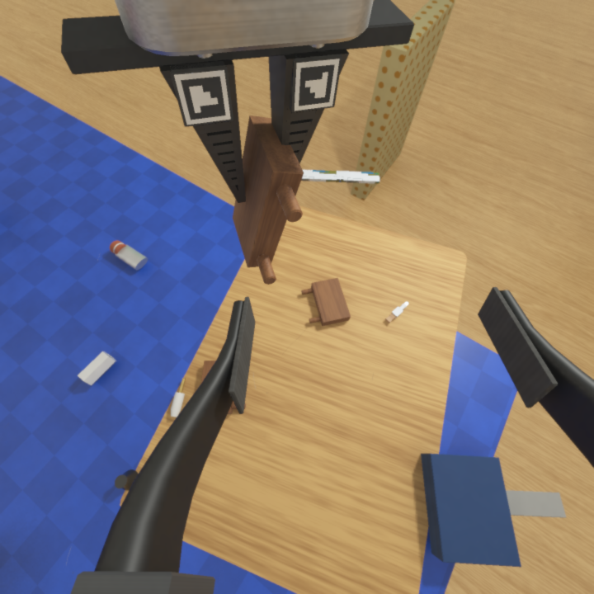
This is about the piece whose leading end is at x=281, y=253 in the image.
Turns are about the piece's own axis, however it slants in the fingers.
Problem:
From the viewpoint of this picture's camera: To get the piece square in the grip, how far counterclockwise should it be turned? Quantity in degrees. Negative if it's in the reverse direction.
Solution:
+15

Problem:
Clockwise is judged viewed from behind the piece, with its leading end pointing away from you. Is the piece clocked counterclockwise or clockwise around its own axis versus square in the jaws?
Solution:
Counterclockwise

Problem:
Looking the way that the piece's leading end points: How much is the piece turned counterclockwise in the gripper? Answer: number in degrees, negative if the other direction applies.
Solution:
+15
